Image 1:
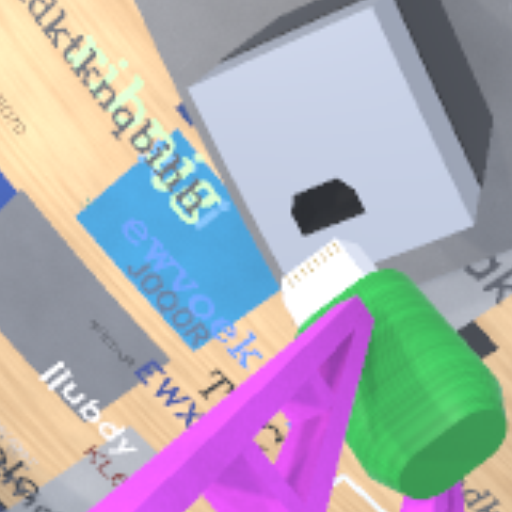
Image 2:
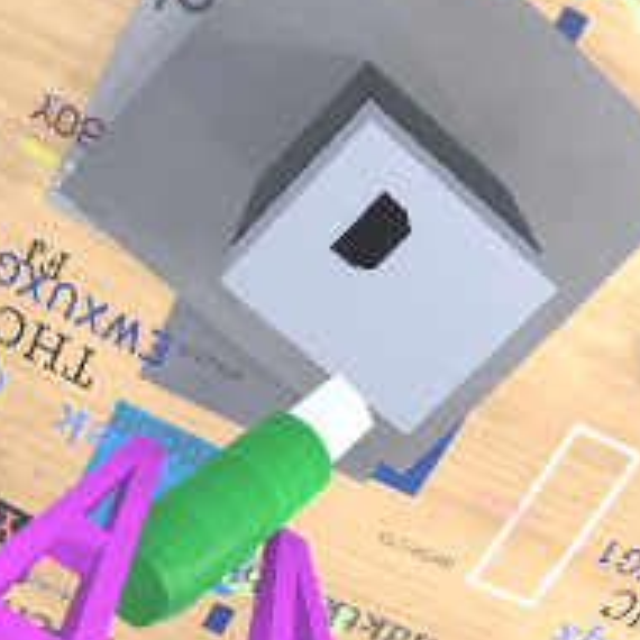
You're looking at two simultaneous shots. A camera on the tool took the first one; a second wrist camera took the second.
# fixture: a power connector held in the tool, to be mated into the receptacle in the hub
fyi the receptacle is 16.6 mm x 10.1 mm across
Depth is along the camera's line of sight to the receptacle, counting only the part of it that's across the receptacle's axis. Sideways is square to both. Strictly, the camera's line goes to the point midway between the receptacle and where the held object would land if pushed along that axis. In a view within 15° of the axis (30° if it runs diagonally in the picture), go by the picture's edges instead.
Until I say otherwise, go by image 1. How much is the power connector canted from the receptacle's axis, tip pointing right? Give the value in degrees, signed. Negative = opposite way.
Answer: -32

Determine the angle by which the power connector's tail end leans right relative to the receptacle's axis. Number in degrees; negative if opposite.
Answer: 32

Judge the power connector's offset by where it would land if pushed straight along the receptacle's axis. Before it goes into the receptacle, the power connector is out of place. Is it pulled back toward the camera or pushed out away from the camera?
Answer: Pulled back

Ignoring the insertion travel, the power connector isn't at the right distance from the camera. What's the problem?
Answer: It's too close to the camera.

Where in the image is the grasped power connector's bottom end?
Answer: [322, 275]

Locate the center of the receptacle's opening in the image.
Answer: [324, 205]

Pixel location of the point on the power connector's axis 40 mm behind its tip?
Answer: [427, 421]

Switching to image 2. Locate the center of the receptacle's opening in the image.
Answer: [374, 235]

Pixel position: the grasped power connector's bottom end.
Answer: [335, 419]

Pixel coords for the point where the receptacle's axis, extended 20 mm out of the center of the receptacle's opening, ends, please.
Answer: [375, 267]

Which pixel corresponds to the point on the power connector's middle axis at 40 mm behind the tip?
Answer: [168, 557]

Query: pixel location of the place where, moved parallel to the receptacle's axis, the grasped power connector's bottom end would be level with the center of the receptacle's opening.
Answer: [342, 297]

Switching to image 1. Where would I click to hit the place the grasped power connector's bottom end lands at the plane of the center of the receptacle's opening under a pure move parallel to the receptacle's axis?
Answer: [373, 166]
